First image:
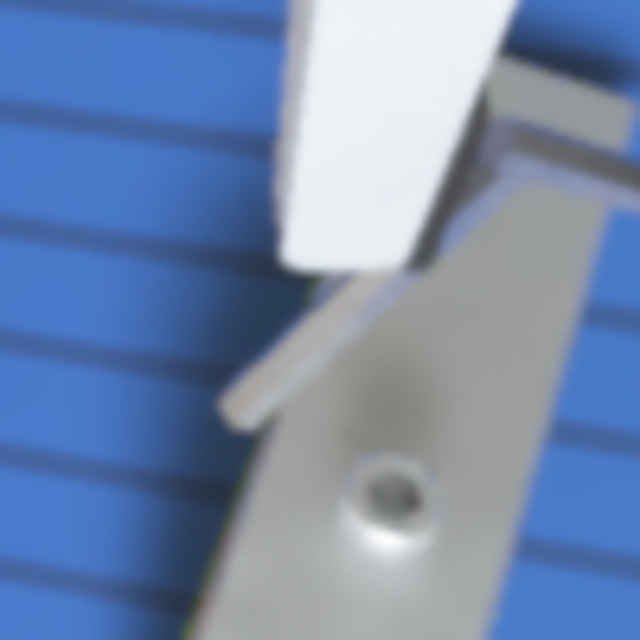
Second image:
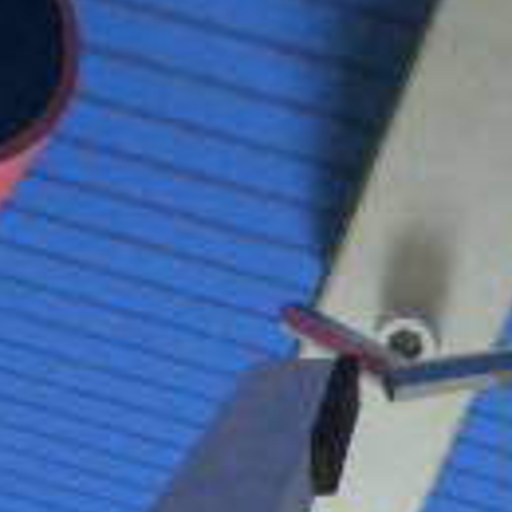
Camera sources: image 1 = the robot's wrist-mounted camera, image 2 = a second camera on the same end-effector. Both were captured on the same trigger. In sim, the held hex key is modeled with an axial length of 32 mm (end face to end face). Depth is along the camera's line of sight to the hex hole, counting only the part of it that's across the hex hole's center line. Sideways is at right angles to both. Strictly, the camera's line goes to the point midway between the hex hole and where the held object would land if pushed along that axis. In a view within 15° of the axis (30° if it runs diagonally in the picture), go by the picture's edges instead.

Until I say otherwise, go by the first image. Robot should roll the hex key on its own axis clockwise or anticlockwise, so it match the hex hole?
clockwise

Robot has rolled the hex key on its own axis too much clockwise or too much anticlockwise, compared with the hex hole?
anticlockwise

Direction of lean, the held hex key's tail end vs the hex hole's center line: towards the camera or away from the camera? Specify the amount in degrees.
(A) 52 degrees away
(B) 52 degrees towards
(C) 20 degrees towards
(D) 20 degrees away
D

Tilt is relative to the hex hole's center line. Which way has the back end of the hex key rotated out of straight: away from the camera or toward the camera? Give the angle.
Away from the camera, 20°

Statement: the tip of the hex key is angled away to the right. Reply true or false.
false

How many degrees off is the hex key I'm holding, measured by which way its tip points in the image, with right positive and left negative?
-21°

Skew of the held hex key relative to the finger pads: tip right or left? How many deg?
Left, 27 degrees

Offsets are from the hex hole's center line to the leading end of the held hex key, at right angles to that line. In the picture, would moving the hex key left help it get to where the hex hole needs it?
No

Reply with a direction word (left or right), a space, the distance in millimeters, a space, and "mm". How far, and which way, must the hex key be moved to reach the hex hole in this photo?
right 11.4 mm
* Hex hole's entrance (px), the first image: (394, 495)
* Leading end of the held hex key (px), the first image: (237, 409)
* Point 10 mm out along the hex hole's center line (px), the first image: (421, 436)
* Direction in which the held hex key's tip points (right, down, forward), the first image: [-0.43, 0.62, 0.65]
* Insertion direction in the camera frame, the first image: [0.03, 0.56, 0.83]
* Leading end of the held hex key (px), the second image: (290, 315)
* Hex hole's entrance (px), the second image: (405, 345)
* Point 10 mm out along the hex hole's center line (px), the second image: (395, 386)
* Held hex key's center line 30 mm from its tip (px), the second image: (406, 380)
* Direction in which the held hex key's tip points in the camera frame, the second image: [-0.46, -0.22, 0.86]
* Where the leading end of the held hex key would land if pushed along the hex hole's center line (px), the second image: (296, 301)
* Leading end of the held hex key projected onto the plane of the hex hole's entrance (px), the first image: (231, 431)

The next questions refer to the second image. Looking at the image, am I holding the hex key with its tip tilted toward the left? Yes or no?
Yes

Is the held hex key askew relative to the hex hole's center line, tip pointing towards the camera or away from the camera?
Away
